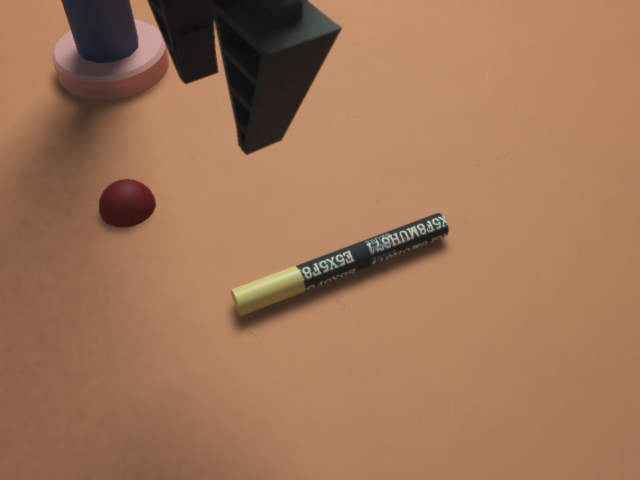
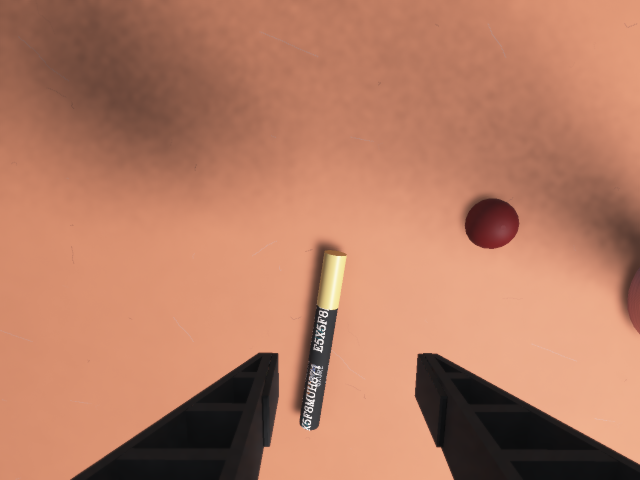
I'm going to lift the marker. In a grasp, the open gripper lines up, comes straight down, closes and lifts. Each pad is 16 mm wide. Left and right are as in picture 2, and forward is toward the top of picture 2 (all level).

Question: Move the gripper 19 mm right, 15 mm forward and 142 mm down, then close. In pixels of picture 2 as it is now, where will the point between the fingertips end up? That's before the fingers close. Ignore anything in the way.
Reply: (357, 244)

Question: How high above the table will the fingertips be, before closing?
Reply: 3 mm

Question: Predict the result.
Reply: A finger hits the marker on the way in.

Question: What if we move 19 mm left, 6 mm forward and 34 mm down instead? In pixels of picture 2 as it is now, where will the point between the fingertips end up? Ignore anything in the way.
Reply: (296, 315)

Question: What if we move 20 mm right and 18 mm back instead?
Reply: (404, 422)
